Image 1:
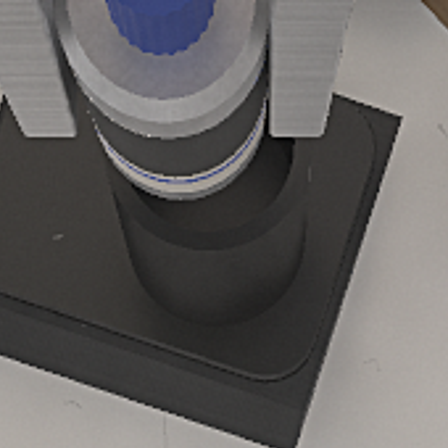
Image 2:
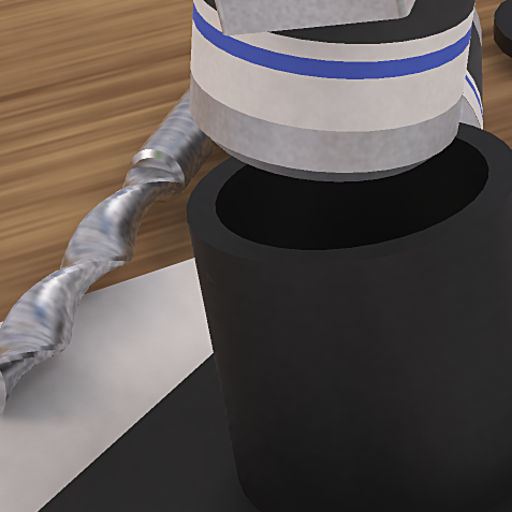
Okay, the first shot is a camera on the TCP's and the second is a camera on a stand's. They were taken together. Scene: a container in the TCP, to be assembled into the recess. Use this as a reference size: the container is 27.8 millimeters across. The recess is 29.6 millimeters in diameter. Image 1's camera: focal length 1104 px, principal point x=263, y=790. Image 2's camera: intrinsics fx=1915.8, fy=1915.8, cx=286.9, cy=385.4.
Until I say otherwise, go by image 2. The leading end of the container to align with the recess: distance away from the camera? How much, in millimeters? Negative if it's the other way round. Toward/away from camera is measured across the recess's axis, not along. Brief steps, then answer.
Image 2: leading end at x=322, y=129, recess at x=351, y=185
Image 1: leading end at x=180, y=108, recess at x=207, y=143
Let g be the gap along the axis, d the offset away from image 2's camera, and s the offset to the right in image 2
s ≈ -2.1 mm
In image 2 it looks 6.1 mm out along the axis: 0.91 g + 0.42 d = 6.1
In image 1 it looks -3.9 mm across the axis (right is positive): 0.98 d + 0.18 s = -3.9
Solving: g = 8.4 mm, d = -3.6 mm
So: 3.6
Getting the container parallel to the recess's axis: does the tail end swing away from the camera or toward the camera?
away
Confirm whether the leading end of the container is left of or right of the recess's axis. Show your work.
Leading end at x=322, y=129, recess at x=351, y=185
Gap along the axis ≈ 8.4 mm
Pushed straight in, it lands at x=333, y=202
Its miss has a component of 19.5 px left
Scale that way ≈ 9.41 px/mm
Offset = 19.5 / 9.41 = 2.1 mm
So: left
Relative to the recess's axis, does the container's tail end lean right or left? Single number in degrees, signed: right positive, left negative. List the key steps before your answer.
Leading end at x=322, y=129
10 mm back along its center line: x=330, y=38
If it were straight, that would be at x=308, y=38
The difference has a component of 21.5 px right
At about 9.95 px/mm, that's 21.5 / 9.95 = 2.2 mm
Its tail end leans asin(2.2 / 10) = 13° that way, so its leading end points left
So: 13
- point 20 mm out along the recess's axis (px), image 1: x=201, y=71
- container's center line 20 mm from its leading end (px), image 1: x=172, y=61
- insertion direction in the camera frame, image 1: [0.00, -0.04, 1.00]
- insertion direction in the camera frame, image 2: [0.15, 0.85, 0.51]
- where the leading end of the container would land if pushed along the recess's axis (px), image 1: x=184, y=137
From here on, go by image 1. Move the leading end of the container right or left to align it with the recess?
right
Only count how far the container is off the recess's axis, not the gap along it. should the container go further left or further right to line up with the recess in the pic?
further right
